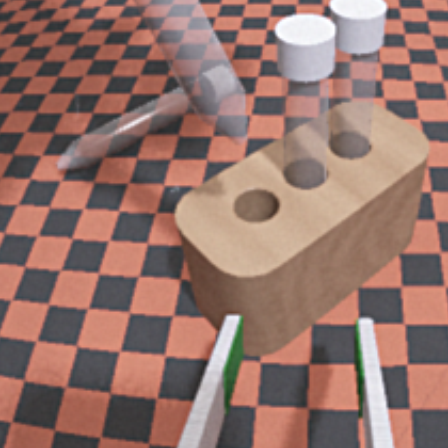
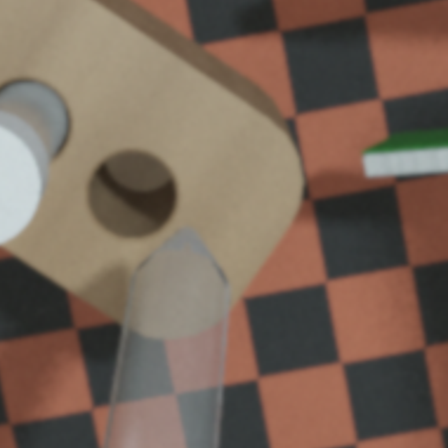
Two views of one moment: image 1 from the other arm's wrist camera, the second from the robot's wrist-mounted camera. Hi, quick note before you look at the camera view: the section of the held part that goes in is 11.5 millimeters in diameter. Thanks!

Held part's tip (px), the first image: (241, 141)
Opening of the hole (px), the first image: (256, 204)
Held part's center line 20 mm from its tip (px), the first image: (200, 66)
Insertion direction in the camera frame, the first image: [-0.01, 0.75, 0.66]
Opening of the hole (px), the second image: (132, 195)
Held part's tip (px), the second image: (186, 236)
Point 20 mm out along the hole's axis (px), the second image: (125, 225)
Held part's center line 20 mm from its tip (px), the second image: (173, 344)
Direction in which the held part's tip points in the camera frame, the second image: [0.07, -0.53, 0.84]
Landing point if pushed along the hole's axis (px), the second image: (189, 191)
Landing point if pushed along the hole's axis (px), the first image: (249, 226)

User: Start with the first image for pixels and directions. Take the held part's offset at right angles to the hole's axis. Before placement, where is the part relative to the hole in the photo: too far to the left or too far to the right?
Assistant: It's too far to the left.

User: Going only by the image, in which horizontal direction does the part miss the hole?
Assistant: Leftward

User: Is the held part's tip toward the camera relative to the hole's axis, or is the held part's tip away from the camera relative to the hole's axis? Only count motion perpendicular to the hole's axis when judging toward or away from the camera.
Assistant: Toward

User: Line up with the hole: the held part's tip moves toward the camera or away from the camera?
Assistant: Away

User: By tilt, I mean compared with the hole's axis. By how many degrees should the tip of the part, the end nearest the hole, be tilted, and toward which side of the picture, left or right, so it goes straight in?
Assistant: 21° to the left

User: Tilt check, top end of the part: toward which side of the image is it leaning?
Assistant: Left

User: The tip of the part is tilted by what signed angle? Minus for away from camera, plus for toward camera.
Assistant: +13°

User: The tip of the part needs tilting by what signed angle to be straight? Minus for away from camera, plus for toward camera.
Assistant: -13°

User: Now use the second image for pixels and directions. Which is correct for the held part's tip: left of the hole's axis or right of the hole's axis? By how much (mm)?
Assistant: 7.9 mm right
